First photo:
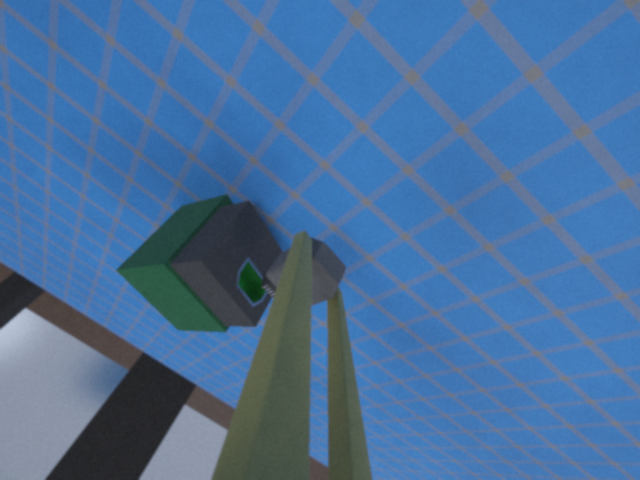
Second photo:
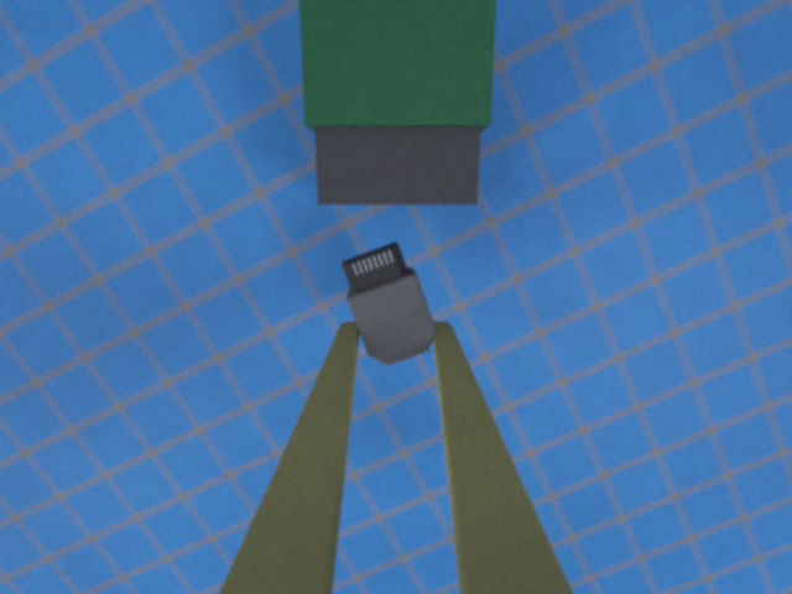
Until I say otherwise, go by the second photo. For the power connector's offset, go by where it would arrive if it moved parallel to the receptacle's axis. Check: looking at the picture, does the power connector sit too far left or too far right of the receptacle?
Too far left

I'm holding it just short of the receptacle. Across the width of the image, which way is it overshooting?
To the left.

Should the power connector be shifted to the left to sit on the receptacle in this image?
No

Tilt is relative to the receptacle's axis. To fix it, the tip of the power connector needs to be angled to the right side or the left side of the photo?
It needs to be angled to the right side.

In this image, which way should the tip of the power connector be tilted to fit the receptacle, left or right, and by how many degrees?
Right, 19 degrees
